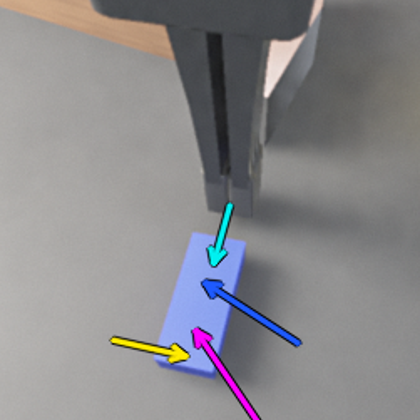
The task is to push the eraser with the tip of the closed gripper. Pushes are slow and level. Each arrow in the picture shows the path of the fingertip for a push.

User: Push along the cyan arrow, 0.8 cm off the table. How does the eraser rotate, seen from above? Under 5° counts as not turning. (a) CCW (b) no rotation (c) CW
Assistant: b
